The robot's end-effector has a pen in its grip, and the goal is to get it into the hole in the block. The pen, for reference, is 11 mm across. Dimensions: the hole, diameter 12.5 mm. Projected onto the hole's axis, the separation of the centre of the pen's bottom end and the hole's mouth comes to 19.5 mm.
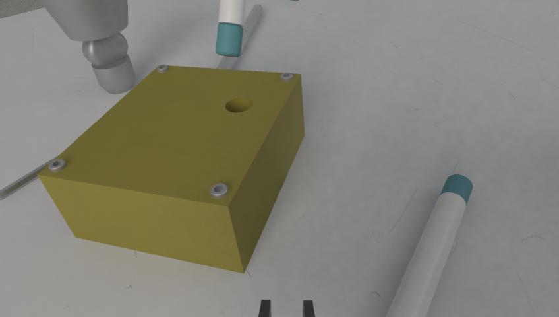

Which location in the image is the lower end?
[227, 55]

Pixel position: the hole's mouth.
[239, 104]

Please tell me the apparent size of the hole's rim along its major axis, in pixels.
28

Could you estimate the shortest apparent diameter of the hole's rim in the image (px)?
14

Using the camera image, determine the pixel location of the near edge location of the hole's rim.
[240, 112]

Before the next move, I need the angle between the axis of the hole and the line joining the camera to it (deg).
59

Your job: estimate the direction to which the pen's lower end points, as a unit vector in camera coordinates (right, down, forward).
[-0.12, 0.98, 0.16]

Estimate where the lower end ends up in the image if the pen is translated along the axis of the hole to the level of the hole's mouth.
[234, 94]

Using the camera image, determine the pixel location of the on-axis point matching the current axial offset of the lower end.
[232, 64]

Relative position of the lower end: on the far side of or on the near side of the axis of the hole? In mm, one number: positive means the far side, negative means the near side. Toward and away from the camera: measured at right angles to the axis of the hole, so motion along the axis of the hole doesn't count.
10

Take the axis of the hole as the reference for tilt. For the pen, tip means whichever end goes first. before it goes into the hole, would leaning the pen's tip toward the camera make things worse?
yes

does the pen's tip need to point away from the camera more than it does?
yes

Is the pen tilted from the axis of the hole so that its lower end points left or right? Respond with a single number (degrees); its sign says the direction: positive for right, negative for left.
-16

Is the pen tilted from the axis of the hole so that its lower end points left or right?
Left

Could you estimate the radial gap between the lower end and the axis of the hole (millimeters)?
10
